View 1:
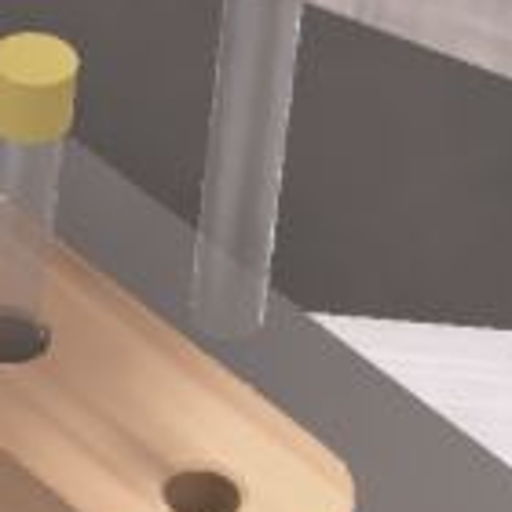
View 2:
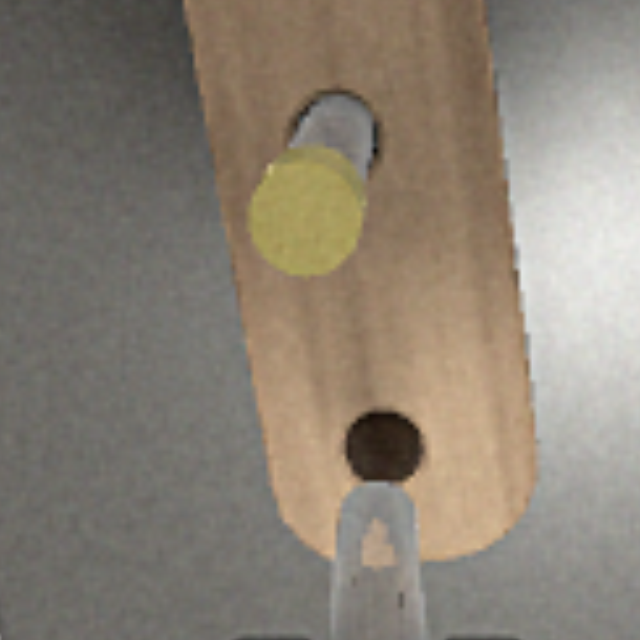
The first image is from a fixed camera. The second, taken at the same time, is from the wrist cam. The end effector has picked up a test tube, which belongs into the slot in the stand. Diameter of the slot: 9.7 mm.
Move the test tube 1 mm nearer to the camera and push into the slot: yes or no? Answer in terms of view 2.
No. That move goes the wrong way. Swing the test tube's back end 5° further from the camera, pivoting on its tip. Move the test tube 1 mm further from the camera. Then guide it straight in.
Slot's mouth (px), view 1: [203, 491]
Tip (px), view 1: [225, 320]
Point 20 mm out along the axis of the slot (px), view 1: [220, 369]
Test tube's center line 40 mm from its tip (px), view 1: [258, 36]
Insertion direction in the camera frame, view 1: [-0.01, 0.79, 0.62]
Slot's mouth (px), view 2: [383, 450]
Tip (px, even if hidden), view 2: [377, 518]
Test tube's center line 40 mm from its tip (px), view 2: [377, 632]
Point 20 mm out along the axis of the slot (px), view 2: [375, 504]
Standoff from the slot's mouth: 27 mm
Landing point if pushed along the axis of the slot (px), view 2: [387, 443]
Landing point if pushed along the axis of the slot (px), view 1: [202, 485]
